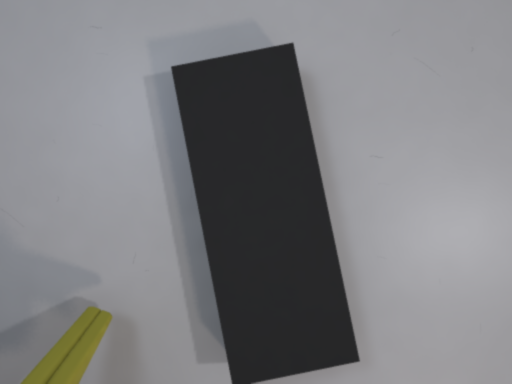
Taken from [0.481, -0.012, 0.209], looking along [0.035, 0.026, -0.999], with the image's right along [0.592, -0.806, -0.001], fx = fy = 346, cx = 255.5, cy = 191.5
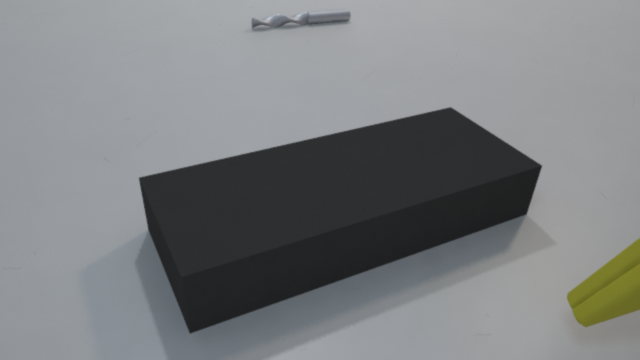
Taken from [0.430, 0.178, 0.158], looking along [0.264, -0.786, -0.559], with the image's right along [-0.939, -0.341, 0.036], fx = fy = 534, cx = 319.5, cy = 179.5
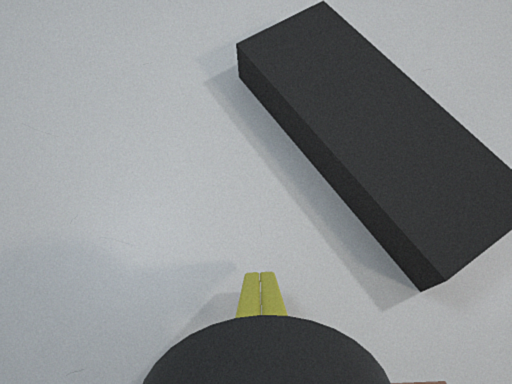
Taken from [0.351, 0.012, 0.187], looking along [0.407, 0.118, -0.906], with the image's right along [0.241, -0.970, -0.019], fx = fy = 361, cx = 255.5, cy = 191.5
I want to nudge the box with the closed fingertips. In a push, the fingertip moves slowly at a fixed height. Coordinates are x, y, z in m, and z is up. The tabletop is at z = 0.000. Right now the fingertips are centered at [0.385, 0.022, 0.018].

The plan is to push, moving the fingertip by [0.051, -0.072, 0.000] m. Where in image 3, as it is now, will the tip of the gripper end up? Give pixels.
[424, 211]

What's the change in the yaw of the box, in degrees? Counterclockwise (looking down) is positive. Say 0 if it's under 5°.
15

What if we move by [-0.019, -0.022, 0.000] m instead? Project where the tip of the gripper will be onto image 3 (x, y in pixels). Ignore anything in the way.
[299, 329]

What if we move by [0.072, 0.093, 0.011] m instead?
[126, 104]
